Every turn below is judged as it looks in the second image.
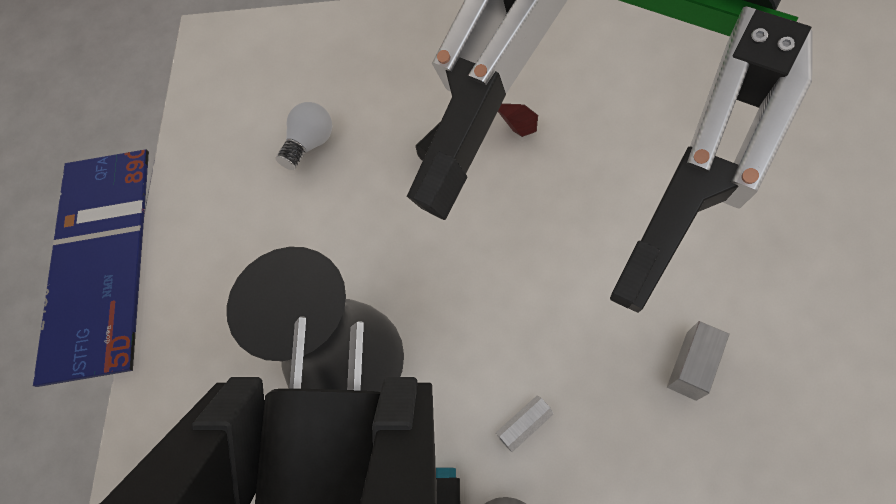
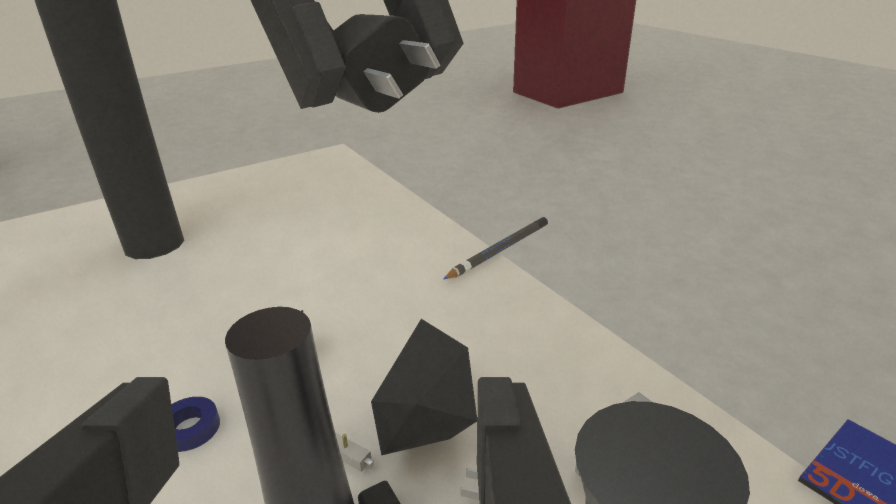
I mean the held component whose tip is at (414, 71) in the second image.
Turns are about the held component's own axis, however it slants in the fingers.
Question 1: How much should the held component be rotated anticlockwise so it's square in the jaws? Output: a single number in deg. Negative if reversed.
-23
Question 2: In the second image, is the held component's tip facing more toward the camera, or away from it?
toward
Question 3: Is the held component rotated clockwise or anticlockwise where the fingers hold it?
anticlockwise
